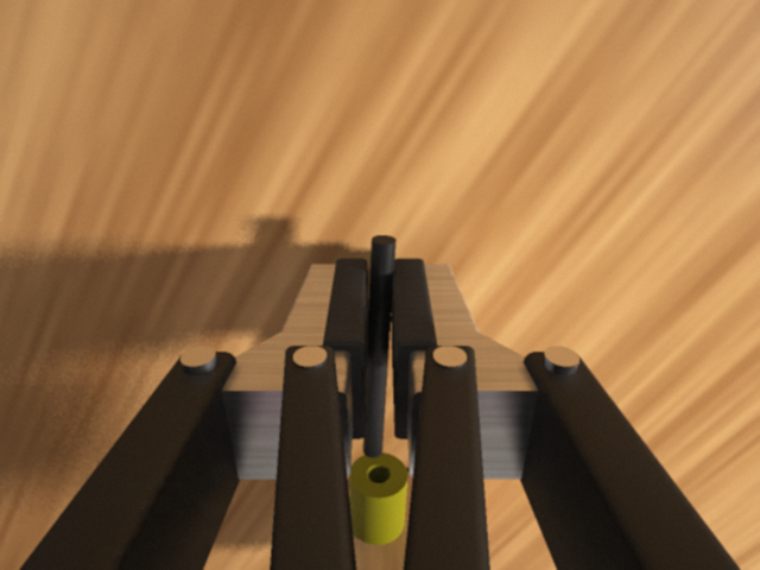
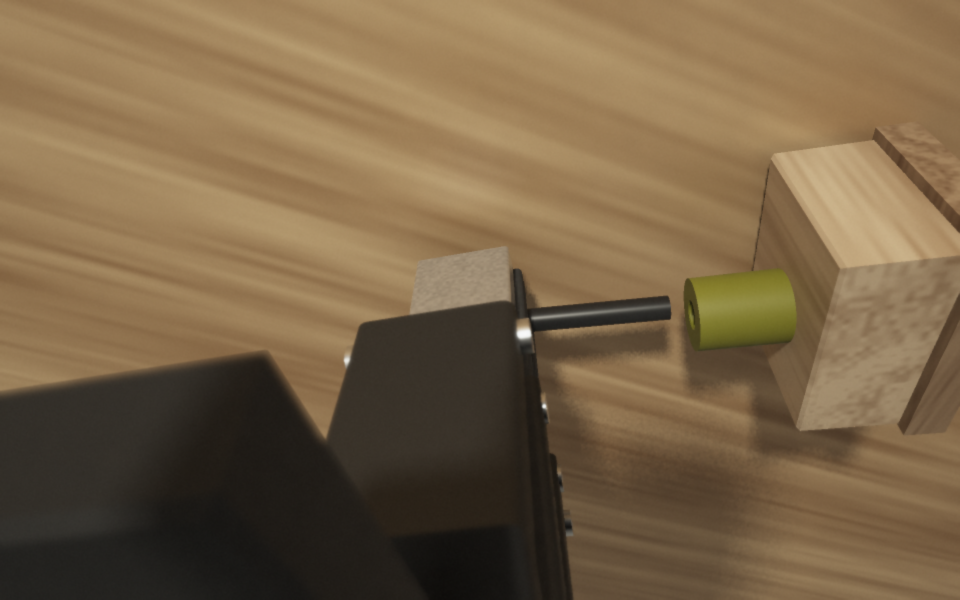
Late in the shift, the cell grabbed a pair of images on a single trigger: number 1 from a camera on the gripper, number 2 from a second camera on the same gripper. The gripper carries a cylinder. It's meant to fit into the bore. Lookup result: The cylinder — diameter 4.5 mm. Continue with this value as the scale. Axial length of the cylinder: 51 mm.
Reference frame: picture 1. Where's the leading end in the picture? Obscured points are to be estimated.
[372, 450]

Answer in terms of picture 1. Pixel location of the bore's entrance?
[378, 473]

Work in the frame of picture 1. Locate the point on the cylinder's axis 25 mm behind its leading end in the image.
[377, 359]

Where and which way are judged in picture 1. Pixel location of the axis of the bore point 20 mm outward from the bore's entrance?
[381, 403]

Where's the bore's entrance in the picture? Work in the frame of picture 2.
[691, 314]

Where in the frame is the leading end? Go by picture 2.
[668, 307]

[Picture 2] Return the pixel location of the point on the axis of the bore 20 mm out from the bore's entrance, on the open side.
[577, 326]

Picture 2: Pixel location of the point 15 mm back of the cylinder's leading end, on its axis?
[585, 315]

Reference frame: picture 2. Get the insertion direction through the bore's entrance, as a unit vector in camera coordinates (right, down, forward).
[0.98, -0.11, -0.14]

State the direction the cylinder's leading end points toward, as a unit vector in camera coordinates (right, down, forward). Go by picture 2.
[0.99, -0.10, -0.13]

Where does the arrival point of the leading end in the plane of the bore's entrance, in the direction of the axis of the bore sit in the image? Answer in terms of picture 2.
[686, 305]

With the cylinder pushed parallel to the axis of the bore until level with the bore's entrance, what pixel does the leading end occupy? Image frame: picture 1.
[372, 460]

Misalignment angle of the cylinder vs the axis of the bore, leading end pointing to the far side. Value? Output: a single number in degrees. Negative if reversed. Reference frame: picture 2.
1

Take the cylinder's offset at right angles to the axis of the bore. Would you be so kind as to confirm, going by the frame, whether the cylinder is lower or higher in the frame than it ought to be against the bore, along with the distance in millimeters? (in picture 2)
Higher, 1.7 mm

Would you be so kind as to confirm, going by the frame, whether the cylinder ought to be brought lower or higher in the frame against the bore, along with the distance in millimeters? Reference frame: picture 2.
Lower, 1.7 mm

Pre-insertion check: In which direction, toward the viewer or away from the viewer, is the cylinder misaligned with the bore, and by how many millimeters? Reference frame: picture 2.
Away from the viewer, 3.7 mm

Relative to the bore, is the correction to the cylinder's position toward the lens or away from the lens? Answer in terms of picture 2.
Toward the lens

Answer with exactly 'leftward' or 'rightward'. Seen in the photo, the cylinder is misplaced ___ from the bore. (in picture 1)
leftward

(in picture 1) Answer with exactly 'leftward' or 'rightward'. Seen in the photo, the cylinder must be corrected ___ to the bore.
rightward
